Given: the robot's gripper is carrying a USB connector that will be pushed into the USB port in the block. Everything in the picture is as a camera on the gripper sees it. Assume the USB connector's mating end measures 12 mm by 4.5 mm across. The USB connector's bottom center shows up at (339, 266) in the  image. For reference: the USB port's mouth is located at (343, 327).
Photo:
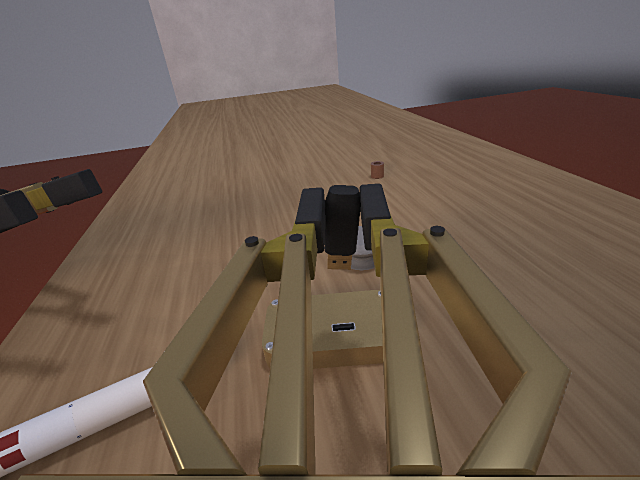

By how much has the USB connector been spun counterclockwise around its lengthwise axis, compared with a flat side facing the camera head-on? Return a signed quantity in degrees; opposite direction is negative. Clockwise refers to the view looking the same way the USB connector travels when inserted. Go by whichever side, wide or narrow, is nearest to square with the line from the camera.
3
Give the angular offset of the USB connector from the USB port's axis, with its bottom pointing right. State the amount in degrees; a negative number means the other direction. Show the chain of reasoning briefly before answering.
Bottom at (339, 266)
30 mm back along its center line: (341, 221)
If it were straight, that would be at (335, 214)
The difference has a component of 6.1 px right
At about 2.15 px/mm, that's 6.1 / 2.15 = 2.8 mm
Its tail end leans asin(2.8 / 30) = 5° that way, so its bottom points left
=> -5
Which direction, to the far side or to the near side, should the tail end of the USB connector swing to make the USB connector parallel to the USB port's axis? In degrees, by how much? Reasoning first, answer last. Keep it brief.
If it were straight, the USB connector would be seen about 55° from end-on
It's seen about 43° from end-on
Its tail end leans 55 - 43 = 12° to the near side, so its bottom points to the far side
=> Far side, 12°
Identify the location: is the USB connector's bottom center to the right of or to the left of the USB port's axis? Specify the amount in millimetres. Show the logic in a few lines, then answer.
Bottom at (339, 266), USB port at (343, 327)
Gap along the axis ≈ 43.1 mm
Pushed straight in, it lands at (343, 327)
Its miss has a component of 0.2 px right
Scale that way ≈ 1.72 px/mm
Offset = 0.2 / 1.72 = 0.1 mm
=> Right, 0.1 mm
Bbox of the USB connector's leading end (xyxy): [327, 263, 350, 270]
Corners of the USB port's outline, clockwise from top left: (332, 324), (353, 323), (354, 329), (332, 331)
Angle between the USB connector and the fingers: 79°
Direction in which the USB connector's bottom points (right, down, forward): [-0.01, 0.74, 0.68]
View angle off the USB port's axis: 45°
